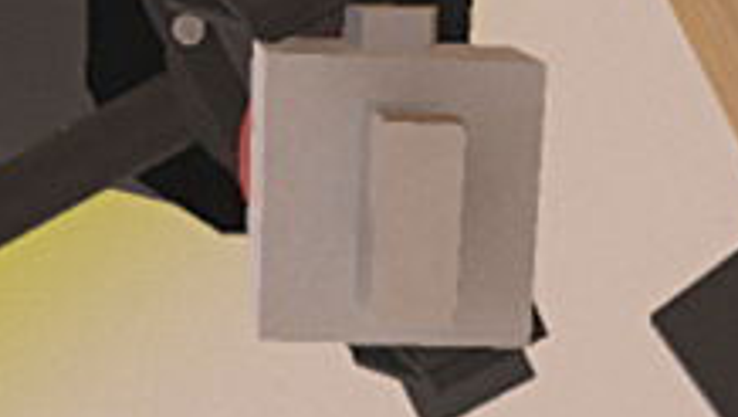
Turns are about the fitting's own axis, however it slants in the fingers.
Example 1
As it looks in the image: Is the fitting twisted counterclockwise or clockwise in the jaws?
clockwise
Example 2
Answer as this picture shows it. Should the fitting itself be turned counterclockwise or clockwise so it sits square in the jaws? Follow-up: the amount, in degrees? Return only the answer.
30° counterclockwise
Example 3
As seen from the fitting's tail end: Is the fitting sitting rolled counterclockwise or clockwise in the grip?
counterclockwise
